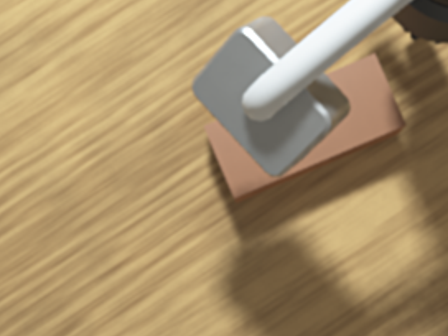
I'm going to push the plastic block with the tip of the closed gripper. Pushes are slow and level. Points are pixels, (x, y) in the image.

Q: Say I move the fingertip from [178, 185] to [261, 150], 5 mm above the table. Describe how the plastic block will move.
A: It slides along with almost no turn.
